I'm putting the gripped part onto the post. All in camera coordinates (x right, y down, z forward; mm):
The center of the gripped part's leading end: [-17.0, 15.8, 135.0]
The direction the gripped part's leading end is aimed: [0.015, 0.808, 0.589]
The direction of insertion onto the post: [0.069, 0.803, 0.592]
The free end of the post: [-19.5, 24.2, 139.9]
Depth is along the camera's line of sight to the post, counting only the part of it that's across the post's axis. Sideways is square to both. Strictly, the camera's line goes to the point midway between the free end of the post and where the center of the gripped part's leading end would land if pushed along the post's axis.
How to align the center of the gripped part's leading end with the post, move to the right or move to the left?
left
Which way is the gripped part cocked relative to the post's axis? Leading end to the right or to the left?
left
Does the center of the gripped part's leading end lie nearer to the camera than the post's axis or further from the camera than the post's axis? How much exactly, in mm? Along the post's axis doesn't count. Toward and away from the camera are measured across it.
further, 0.3 mm
